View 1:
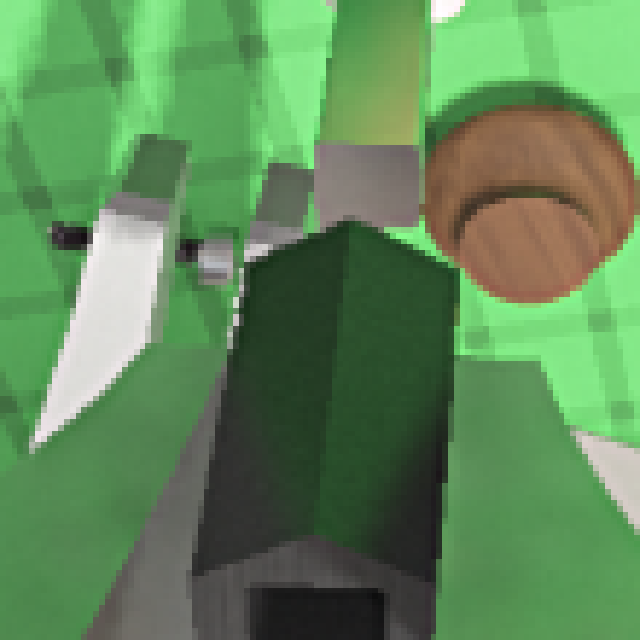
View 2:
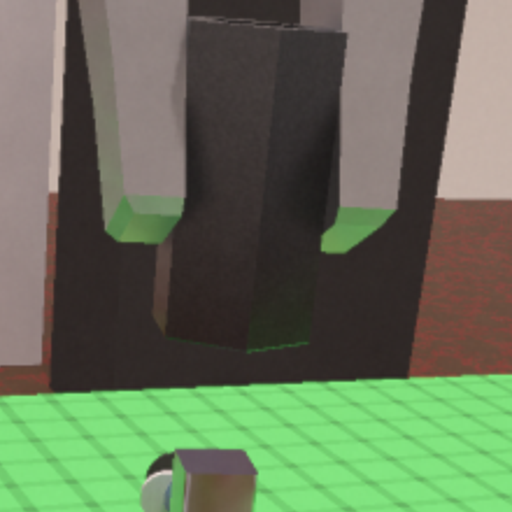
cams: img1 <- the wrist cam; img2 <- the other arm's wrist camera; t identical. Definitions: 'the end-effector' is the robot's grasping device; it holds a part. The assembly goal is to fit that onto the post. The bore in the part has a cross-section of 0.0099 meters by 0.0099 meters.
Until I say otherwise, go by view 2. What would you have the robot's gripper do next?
It's lined up and straight, so guide it straight on.
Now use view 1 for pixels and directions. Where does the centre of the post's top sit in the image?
x=367, y=186
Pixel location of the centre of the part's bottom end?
x=353, y=309
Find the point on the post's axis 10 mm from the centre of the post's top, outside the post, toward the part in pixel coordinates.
x=359, y=256
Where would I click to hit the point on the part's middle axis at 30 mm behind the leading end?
x=324, y=577
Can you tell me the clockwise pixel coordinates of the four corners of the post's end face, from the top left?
x=313, y=142, x=419, y=146, x=418, y=229, x=316, y=225
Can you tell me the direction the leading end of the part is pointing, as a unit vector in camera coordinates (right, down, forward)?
[0.03, -0.64, 0.76]
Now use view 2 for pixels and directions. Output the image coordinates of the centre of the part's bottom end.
x=229, y=330
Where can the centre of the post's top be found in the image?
x=216, y=460
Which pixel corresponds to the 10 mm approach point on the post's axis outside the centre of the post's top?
x=223, y=386
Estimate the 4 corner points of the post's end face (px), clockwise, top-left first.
x=173, y=447, x=244, y=449, x=259, y=474, x=185, y=473
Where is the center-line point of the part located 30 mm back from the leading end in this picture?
x=255, y=73
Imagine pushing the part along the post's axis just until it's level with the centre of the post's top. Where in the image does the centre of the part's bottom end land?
x=216, y=460
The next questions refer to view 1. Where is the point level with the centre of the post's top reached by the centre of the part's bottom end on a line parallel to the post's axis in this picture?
x=367, y=186
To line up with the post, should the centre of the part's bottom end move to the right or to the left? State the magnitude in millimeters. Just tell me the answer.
0.0 mm
